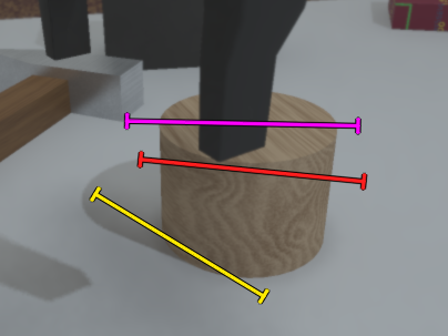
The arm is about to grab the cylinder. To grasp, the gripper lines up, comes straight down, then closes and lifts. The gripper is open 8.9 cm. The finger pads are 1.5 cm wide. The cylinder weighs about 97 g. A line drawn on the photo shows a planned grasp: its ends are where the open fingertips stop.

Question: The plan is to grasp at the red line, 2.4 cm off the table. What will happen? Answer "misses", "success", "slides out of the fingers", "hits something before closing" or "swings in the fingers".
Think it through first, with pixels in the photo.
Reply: Open fingertips: (140, 159) and (363, 181)
Way in: clear.
The fingers overlap it by 2.4 cm from their tips.
Width at the pads: 6.5 cm
Once gripped, the pads press on it head-on.
Weight: about 97 g
Center of mass: (243, 176), 0.6 cm horizontally from the middle of where it's gripped
The pads can hold that.
Answer: success
